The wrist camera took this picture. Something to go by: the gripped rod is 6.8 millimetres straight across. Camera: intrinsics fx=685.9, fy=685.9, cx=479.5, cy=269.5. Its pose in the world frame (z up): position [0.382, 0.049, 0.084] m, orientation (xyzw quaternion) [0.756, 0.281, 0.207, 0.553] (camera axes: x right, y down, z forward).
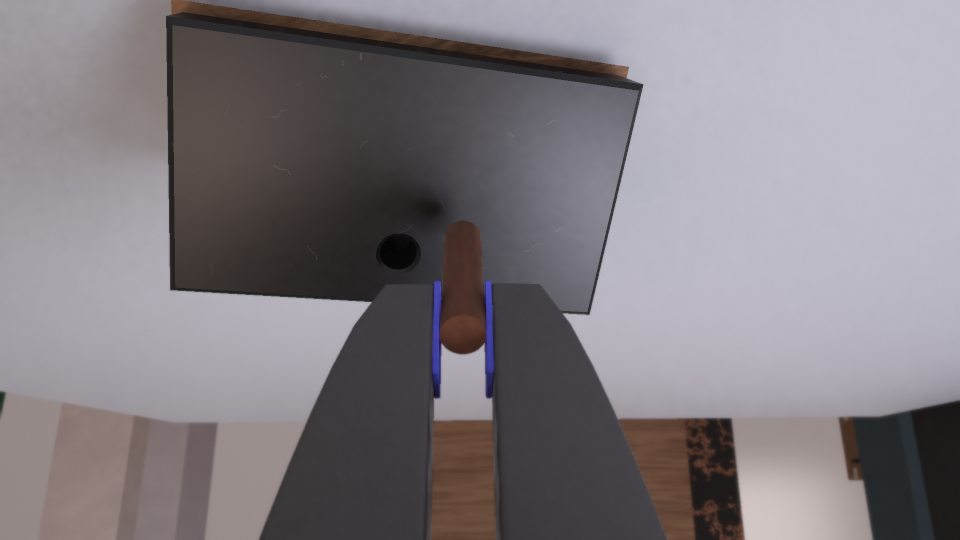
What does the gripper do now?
Tilt the gripped rod's back end 10.2° right and 2.4° closer to the camera, pivoting on its tip. Shift the gripped rod 12.7 mm left and 2.7 mm farther from the camera. Then guide it straight in.
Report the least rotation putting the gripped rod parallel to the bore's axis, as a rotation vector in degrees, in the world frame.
[-8, 2, -6]
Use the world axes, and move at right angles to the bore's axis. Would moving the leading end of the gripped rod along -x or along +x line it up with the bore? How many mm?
7.1 mm -x
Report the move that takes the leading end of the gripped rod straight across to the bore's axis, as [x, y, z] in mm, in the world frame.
[-7.1, -9.2, 5.8]
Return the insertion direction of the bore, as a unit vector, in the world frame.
[0.35, -0.68, -0.64]
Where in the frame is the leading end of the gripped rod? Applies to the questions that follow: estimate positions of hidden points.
(462,237)
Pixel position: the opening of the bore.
(398,254)
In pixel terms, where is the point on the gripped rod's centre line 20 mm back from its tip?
(462,290)
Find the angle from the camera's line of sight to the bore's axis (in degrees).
22.0
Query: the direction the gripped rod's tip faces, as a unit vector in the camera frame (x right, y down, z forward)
[-0.02, -0.47, 0.88]
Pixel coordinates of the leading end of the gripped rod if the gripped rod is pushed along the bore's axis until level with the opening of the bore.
(455,222)
